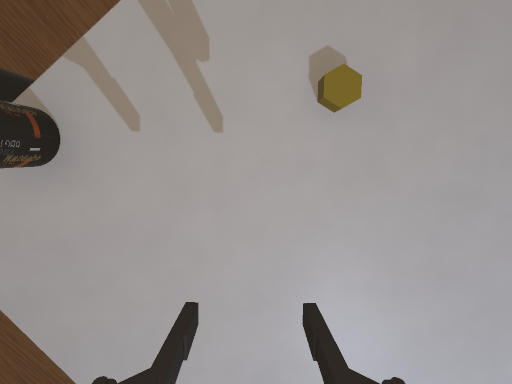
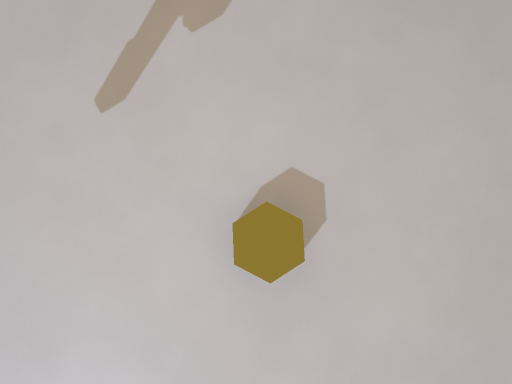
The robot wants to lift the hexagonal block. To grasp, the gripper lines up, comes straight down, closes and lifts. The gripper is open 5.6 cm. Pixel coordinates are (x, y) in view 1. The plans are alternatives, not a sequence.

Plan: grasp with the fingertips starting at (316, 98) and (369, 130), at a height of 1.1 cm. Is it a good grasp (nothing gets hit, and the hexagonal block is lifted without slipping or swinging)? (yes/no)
no

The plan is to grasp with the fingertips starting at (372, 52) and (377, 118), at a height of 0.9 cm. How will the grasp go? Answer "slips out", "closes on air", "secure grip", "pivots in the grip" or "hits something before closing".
closes on air

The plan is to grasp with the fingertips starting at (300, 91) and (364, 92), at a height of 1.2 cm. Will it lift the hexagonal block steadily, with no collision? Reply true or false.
true

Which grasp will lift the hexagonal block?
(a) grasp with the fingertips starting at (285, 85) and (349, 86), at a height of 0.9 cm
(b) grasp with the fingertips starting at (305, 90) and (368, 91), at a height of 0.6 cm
(b)
